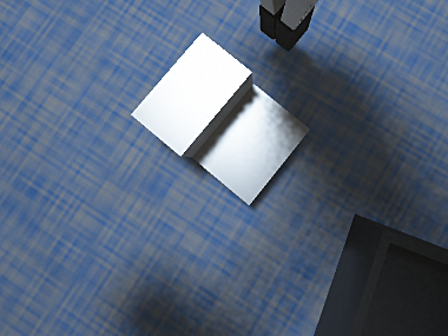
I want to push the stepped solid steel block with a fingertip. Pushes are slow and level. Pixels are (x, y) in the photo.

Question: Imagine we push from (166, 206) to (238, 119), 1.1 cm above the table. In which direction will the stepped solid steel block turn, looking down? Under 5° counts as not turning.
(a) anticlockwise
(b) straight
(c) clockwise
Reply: a

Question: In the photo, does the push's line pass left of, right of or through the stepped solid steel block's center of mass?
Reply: Right of it

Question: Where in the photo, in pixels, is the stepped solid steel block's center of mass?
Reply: (216, 114)
